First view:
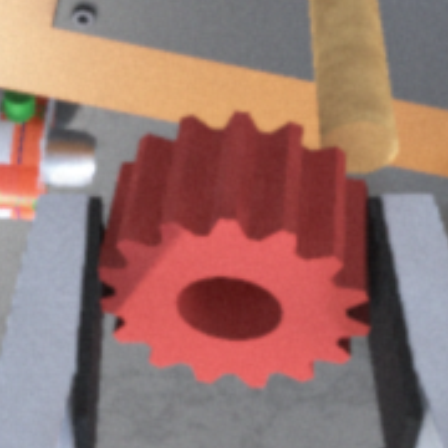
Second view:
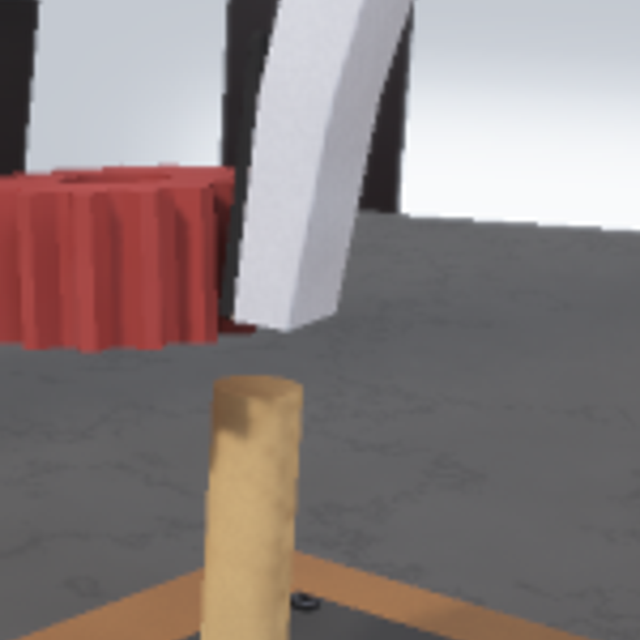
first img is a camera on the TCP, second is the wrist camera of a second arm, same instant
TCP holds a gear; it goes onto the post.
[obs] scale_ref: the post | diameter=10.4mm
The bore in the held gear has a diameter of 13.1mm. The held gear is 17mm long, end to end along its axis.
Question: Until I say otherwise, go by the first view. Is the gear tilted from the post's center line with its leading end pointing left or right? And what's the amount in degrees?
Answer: right, 5 degrees
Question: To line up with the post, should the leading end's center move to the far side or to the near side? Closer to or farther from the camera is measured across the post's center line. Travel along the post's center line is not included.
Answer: near side
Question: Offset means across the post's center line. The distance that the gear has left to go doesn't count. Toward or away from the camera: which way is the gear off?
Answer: Away from the camera
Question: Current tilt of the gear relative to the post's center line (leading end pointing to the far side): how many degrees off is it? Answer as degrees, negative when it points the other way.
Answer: 2
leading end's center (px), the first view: (241, 201)
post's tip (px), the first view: (359, 148)
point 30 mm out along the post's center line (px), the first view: (381, 347)
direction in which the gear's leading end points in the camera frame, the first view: [0.14, -0.64, 0.75]
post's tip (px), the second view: (258, 386)
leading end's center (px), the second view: (121, 326)
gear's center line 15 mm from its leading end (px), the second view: (116, 197)
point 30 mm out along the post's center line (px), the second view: (271, 127)
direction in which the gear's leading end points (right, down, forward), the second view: [0.04, 0.98, 0.19]
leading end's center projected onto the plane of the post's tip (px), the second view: (119, 375)
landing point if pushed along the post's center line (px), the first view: (241, 167)
